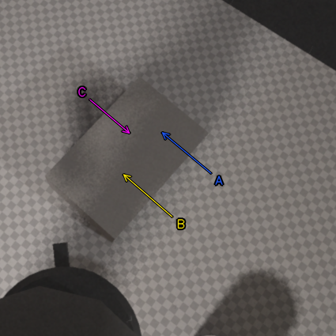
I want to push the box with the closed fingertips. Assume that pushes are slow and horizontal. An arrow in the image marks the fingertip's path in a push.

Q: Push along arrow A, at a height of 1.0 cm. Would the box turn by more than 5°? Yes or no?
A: Yes
